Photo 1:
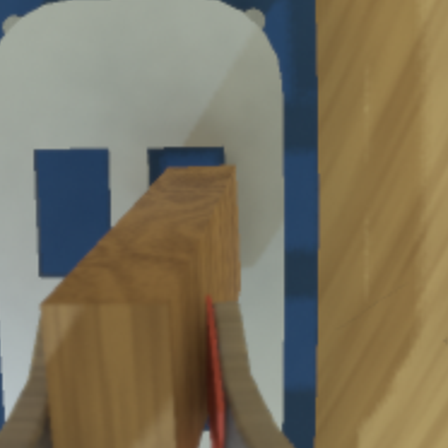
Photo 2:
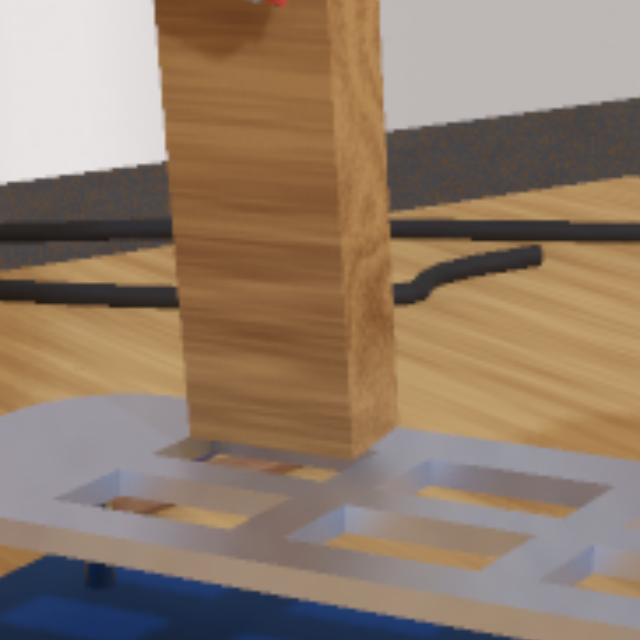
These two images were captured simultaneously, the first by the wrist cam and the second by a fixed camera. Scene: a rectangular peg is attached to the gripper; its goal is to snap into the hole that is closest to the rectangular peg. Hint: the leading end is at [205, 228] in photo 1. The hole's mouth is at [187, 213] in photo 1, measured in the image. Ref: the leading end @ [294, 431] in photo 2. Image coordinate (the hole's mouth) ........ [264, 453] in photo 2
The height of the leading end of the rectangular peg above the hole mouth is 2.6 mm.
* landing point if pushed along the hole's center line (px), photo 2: [294, 448]
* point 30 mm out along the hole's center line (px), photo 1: [181, 248]
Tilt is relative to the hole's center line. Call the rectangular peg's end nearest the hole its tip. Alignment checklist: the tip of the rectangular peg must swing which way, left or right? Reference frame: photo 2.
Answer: left
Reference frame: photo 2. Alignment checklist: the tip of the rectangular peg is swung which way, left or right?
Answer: right
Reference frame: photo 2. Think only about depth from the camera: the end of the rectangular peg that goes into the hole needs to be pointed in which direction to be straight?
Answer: Toward the camera
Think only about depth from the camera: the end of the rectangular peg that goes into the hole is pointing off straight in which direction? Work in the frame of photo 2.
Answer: Away from the camera
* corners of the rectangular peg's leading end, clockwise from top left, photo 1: [168, 167], [235, 164], [241, 287], [174, 288]
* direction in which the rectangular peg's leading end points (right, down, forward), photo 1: [0.18, -0.01, 0.98]
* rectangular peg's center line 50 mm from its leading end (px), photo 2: [271, 81]
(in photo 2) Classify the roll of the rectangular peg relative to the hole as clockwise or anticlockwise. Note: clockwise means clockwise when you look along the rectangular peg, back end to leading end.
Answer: anticlockwise
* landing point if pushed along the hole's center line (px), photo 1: [205, 225]
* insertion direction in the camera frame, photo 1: [0.09, 0.00, 1.00]
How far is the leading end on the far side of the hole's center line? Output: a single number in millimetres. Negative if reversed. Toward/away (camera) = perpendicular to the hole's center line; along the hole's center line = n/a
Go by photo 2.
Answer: 2
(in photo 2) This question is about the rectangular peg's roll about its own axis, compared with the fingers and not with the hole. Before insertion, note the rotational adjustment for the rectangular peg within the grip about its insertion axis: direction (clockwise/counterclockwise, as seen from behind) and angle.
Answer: Clockwise, 2°
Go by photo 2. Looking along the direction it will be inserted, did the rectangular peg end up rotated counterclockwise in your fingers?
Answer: Yes
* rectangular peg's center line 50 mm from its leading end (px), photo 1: [168, 301]
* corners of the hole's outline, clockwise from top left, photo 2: [150, 454], [211, 426], [379, 451], [322, 481]
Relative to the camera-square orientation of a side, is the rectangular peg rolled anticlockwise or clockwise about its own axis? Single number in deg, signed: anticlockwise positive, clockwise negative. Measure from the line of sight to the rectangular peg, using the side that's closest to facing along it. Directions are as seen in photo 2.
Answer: -30
